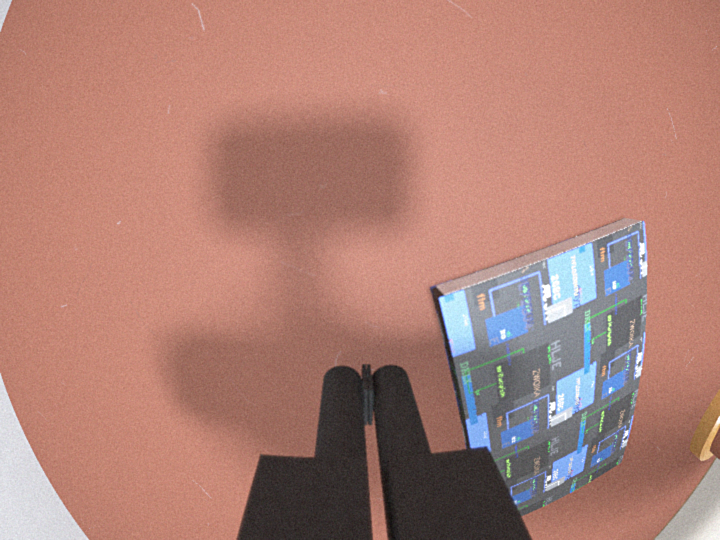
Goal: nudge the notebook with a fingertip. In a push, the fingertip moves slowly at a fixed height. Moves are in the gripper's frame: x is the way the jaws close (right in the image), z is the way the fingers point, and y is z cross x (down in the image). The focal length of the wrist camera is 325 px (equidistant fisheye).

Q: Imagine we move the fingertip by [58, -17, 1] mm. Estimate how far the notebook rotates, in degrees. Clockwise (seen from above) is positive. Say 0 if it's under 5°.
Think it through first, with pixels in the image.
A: The push goes from [365, 381] to [520, 330].
In the image, it goes mostly right.
The center of mass is at [561, 405].
The push's line passes above the center of mass.
Pushing right, above the center of mass, turns it clockwise.
Answer: 21
